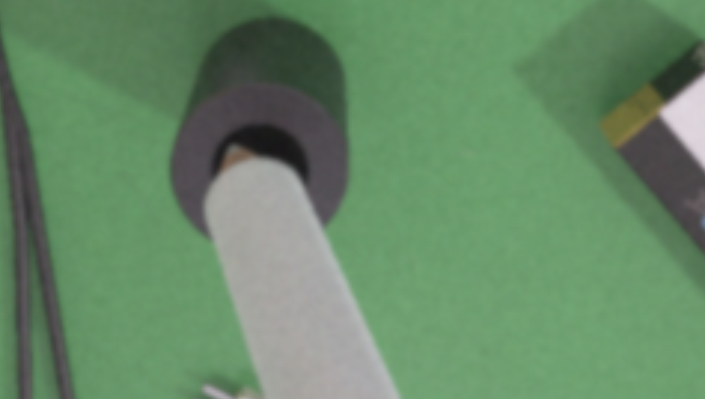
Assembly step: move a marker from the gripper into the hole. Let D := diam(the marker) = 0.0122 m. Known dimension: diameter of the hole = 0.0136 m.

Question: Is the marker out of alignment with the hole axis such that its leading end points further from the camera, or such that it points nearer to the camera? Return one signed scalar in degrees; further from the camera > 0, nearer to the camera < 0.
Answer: -7.2
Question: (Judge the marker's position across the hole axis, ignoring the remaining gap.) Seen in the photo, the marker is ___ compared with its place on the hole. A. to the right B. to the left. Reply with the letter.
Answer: B
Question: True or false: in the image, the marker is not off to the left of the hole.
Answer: False
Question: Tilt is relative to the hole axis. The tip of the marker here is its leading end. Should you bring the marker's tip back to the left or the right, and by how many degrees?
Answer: The right, 14.9°
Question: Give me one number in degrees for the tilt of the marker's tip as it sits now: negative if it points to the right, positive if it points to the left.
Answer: +14.9°
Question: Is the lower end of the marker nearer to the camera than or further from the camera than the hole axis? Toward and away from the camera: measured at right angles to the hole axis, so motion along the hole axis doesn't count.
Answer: nearer
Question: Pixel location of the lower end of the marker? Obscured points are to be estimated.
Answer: (233, 149)
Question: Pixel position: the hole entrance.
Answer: (259, 170)
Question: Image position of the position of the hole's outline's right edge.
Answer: (308, 178)
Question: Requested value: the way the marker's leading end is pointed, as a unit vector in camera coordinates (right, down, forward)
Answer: [-0.30, -0.36, 0.88]
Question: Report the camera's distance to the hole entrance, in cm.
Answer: 20.8 cm
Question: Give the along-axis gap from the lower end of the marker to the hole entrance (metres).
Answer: 0.007
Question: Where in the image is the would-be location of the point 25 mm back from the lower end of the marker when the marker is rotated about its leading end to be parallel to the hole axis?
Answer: (220, 215)
